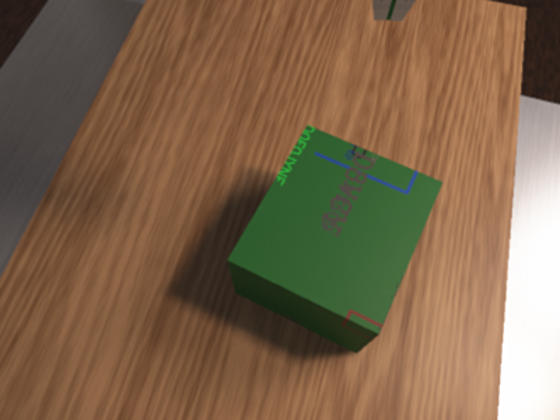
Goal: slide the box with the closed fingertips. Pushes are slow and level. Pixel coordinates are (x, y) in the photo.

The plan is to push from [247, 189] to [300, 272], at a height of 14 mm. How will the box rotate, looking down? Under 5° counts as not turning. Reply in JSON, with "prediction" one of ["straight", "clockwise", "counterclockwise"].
{"prediction": "counterclockwise"}
